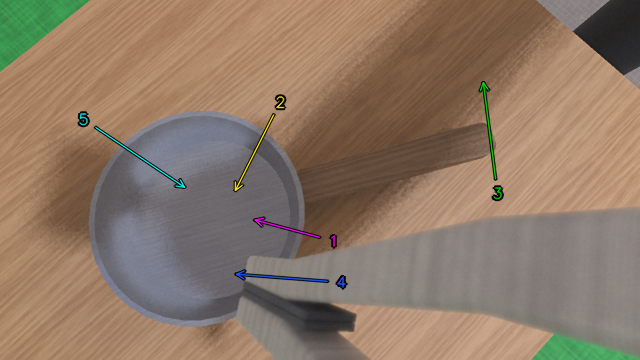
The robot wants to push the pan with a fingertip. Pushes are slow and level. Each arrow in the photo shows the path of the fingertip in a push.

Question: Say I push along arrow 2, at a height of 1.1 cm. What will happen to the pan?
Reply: It slides along with almost no turn.
